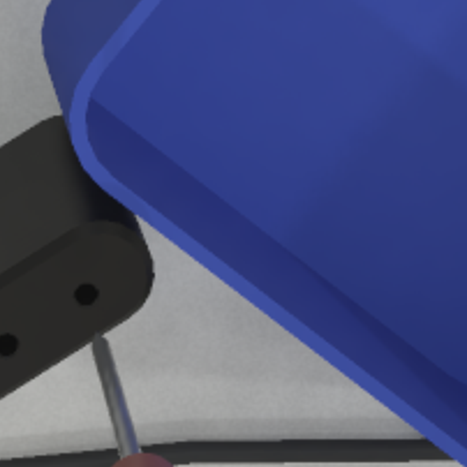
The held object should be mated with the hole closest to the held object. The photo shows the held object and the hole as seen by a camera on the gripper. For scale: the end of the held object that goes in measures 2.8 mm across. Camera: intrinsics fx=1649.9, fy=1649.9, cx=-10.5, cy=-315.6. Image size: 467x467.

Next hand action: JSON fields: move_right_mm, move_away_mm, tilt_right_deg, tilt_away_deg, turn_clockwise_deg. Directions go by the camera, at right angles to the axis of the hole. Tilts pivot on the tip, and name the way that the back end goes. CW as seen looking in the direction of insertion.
{"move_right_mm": 0.0, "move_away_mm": 0.0, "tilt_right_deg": 0, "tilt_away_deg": 0, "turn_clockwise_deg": 0}
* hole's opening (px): (86, 295)
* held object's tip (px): (96, 333)
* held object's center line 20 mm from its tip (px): (116, 402)
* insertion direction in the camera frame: [-0.07, -0.08, 0.99]
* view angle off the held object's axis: 27°
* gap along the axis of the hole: 12.3 mm
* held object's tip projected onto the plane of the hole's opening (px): (86, 295)
